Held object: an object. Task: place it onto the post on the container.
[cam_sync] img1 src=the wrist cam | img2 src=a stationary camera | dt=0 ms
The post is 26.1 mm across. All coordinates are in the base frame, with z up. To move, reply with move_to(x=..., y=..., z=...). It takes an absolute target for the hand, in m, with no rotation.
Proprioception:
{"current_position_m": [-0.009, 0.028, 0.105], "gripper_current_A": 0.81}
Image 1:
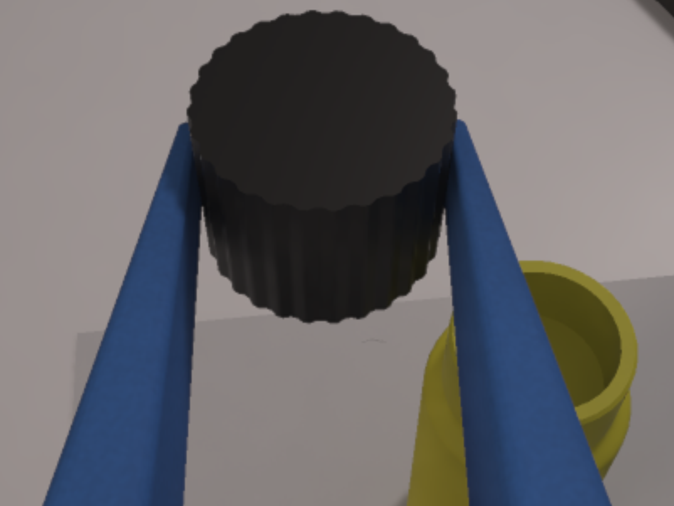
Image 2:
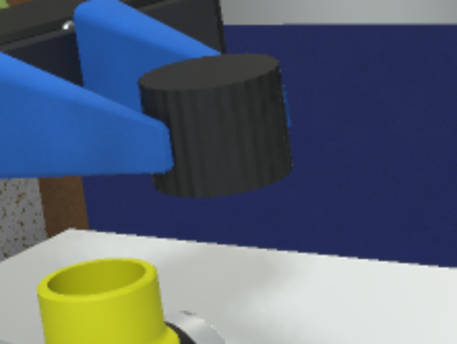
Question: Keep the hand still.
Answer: move_to(x=-0.009, y=0.028, z=0.105)
